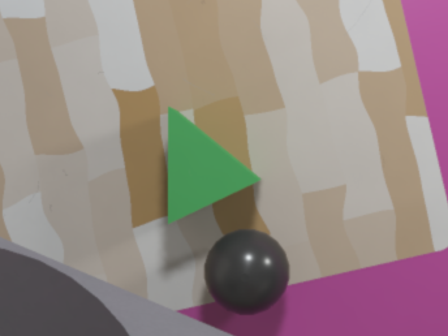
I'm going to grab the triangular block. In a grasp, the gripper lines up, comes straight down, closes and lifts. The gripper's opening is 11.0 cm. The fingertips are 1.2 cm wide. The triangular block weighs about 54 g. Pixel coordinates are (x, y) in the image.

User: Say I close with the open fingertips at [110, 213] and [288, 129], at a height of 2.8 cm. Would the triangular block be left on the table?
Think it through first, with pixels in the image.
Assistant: Way in: clear.
The fingers overlap it by 0.9 cm from their tips.
Width at the pads: 4.3 cm
Once gripped, the pads press on it about 25° from head-on.
Weight: about 54 g
Center of mass: [201, 169], 0.1 cm horizontally from the middle of where it's gripped
The pads can hold that.
Answer: No.
